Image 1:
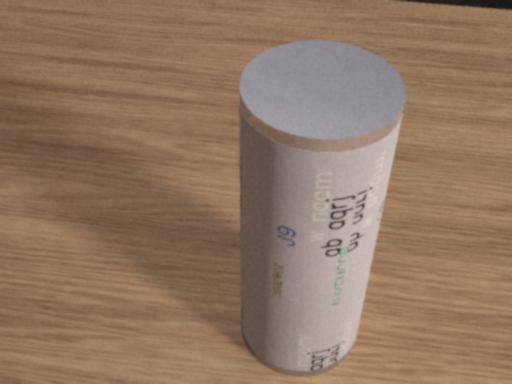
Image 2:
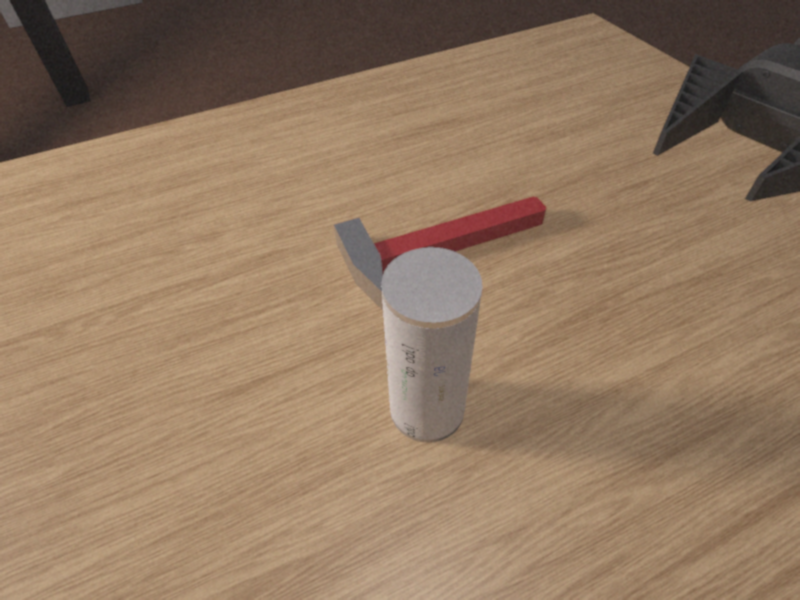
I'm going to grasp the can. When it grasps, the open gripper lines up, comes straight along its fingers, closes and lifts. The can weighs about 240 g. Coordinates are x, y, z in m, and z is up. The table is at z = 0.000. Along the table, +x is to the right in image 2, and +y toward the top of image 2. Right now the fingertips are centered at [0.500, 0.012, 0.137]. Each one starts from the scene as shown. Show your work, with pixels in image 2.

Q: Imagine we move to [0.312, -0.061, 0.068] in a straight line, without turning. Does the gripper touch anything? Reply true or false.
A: Path of the gripper's tip: [704, 164] to [408, 328]
Height above the table: 0.137 m to 0.068 m
After 0.192 m, a finger hits the can at [469, 349].
Answer: true

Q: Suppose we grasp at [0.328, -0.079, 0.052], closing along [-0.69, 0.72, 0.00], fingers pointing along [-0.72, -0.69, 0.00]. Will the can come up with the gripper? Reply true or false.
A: Open fingertips: [402, 339] and [469, 395]
Their height above the table: 0.052 m
Way in: clear.
The fingers overlap it by 0.022 m from their tips.
Width at the pads: 0.051 m
Once gripped, the pads press on it about 10° from head-on.
Weight: about 240 g
Center of mass: [429, 355]
The pads can hold that.
Answer: true

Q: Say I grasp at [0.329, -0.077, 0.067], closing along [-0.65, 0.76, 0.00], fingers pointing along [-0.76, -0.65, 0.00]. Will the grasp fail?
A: Open fingertips: [405, 320] and [470, 379]
Their height above the table: 0.067 m
Way in: clear.
The fingers overlap it by 0.020 m from their tips.
Width at the pads: 0.050 m
Once gripped, the pads press on it about 15° from head-on.
Weight: about 240 g
Center of mass: [429, 355]
The pads can hold that.
Answer: No.
